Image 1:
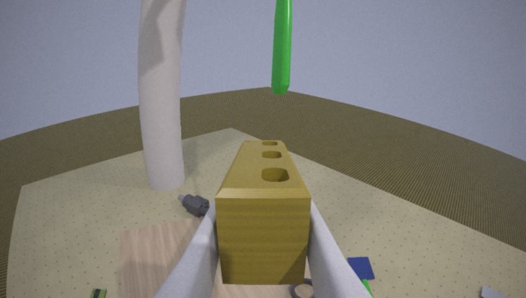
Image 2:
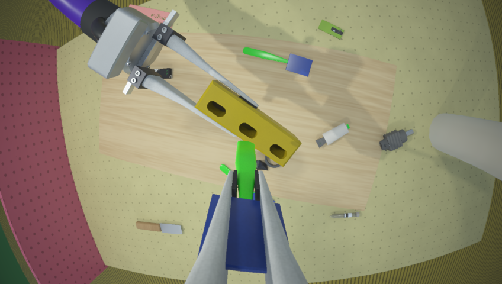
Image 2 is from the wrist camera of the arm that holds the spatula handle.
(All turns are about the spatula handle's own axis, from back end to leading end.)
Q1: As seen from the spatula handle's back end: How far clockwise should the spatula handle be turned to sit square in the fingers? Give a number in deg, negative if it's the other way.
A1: -9.6

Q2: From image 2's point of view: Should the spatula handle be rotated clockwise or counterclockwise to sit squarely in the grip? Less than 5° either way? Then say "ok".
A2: counterclockwise

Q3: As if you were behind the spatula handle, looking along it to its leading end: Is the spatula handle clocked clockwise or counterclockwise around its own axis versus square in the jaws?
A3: clockwise
